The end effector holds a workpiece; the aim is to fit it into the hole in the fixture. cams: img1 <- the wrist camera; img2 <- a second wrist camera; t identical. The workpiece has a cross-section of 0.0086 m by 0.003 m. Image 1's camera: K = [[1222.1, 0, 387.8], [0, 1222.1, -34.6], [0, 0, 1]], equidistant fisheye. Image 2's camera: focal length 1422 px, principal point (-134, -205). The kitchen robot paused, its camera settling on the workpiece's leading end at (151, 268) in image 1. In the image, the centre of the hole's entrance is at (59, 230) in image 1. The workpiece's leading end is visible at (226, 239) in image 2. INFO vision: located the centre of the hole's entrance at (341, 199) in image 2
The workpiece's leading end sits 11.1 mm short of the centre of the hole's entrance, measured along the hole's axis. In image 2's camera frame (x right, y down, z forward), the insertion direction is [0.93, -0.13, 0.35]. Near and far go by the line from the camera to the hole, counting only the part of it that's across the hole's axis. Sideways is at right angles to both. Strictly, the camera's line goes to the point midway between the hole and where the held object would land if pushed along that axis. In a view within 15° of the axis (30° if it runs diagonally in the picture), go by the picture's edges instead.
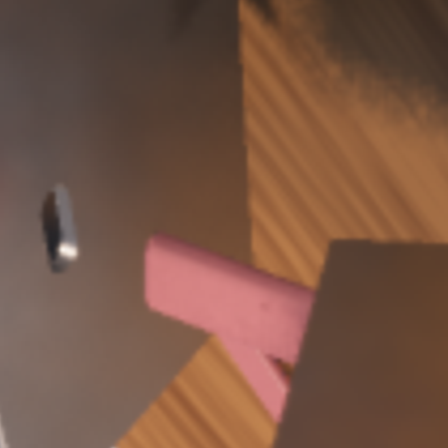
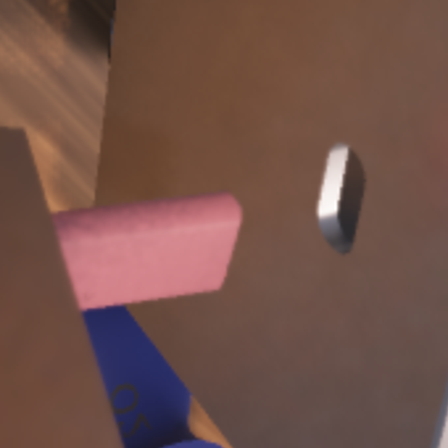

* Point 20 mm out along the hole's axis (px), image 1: (238, 300)
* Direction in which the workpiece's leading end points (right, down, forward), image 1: [-0.93, -0.26, 0.27]
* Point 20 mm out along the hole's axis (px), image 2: (121, 261)
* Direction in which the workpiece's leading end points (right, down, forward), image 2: [0.95, -0.02, 0.32]
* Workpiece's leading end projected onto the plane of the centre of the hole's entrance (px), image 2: (344, 206)
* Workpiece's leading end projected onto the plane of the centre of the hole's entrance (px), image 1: (56, 230)
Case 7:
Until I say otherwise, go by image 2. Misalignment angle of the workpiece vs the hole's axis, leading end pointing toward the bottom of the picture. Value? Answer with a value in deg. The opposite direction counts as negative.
7
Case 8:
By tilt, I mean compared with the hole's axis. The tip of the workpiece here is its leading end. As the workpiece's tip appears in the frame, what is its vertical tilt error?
Tip tilted down
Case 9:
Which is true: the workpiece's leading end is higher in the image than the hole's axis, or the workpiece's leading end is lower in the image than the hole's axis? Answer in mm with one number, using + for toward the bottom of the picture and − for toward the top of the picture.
0.6
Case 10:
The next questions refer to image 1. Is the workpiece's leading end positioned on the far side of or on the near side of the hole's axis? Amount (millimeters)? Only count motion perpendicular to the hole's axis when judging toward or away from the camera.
0.5 mm to the near side
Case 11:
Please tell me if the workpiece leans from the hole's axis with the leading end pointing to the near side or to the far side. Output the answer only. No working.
Near side
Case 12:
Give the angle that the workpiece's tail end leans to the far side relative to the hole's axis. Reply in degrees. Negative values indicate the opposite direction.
7
